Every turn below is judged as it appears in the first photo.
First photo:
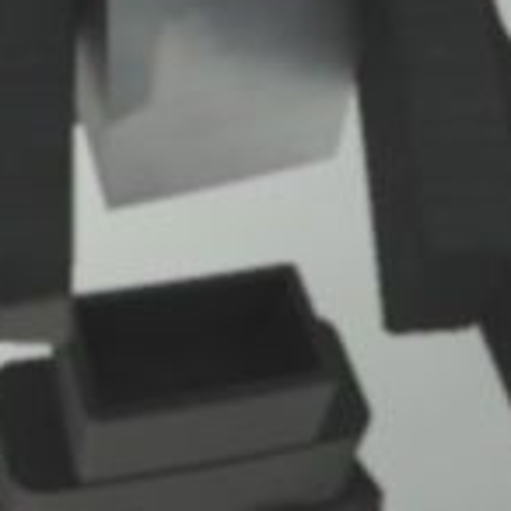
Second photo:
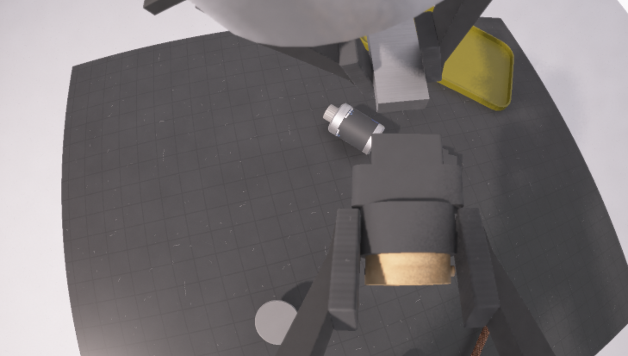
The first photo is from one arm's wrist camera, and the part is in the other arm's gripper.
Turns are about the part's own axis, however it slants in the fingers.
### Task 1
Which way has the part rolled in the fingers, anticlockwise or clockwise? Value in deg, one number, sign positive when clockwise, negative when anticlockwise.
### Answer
0
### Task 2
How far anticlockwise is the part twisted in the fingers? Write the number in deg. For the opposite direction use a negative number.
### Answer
0
